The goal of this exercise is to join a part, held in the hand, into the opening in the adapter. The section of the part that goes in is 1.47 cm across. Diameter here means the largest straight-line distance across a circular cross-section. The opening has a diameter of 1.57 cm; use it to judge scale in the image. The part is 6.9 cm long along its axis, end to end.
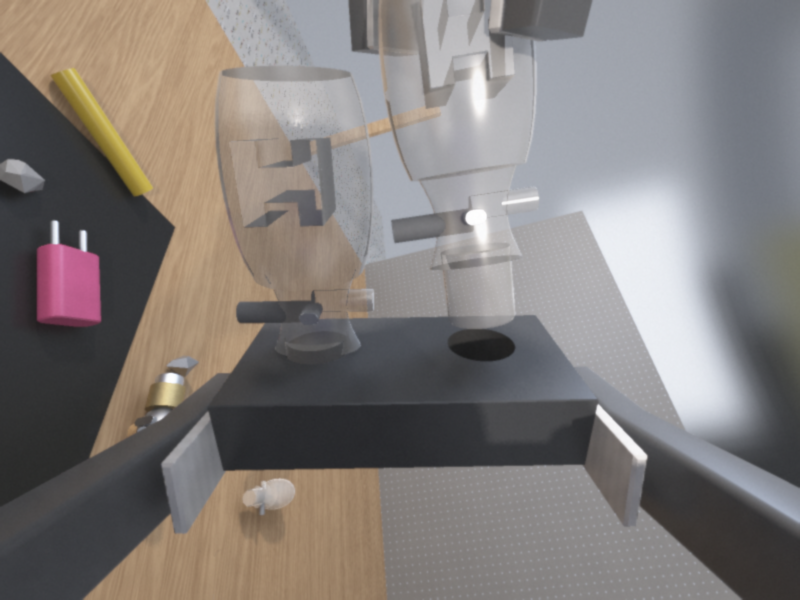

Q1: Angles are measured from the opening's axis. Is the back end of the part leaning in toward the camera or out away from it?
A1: away
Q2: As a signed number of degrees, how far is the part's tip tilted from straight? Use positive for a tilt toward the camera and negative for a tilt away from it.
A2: +7°
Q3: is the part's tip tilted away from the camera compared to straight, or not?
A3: no
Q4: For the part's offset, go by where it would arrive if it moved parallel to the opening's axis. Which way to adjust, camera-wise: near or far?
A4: Far.
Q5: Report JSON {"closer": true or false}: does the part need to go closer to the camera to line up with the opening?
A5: {"closer": false}
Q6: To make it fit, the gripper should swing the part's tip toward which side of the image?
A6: Left
